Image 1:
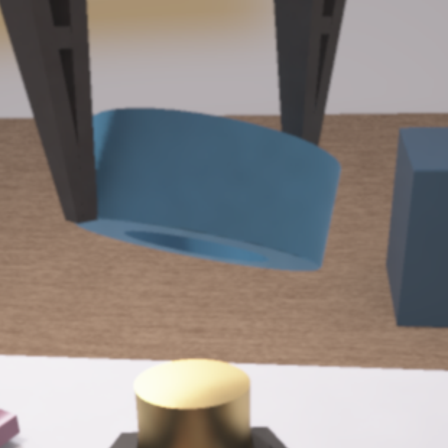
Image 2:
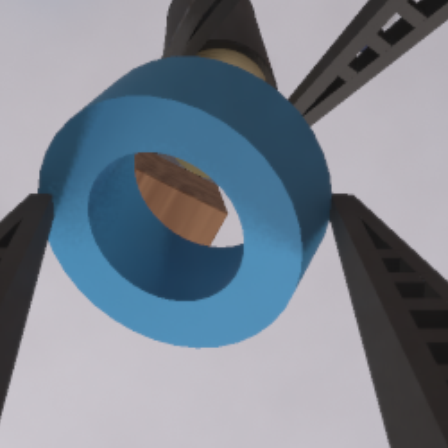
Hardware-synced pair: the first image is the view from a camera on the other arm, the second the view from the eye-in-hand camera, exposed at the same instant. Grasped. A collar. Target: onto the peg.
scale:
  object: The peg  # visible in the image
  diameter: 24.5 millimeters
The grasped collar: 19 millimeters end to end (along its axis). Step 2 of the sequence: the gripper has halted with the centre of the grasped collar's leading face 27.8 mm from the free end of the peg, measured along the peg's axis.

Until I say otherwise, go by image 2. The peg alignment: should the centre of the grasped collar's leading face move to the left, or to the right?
right
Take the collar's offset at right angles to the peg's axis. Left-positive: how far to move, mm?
-3.9 mm
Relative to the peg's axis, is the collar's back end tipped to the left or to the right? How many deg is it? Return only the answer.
left, 22.8°
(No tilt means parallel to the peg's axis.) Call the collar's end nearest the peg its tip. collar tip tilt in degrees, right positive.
22.8
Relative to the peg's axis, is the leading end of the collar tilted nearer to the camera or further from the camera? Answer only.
nearer
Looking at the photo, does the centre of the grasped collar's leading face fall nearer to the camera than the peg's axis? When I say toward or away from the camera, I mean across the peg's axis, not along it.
no
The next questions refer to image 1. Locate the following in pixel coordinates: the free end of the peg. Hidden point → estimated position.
[192, 382]
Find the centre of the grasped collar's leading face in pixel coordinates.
[197, 247]
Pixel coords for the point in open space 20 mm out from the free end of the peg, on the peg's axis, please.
[188, 290]
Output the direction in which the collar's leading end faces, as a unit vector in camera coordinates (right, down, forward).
[-0.18, 0.98, 0.09]
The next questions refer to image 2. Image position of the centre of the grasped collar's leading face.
[204, 179]
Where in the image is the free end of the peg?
[220, 126]
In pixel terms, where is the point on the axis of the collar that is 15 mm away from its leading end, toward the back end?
[173, 217]
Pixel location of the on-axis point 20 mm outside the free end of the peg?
[223, 157]
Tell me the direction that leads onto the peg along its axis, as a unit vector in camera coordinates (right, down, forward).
[0.00, -0.34, 0.94]
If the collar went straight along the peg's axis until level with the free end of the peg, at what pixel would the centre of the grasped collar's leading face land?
[203, 133]
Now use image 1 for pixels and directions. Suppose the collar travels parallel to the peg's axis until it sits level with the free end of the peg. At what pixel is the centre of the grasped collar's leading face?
[201, 375]
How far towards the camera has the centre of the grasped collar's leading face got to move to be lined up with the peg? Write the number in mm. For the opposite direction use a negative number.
3.6
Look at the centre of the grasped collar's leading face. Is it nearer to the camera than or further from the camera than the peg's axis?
further
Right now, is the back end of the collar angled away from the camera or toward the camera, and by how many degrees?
Away from the camera, 20.0 degrees
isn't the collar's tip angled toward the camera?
yes
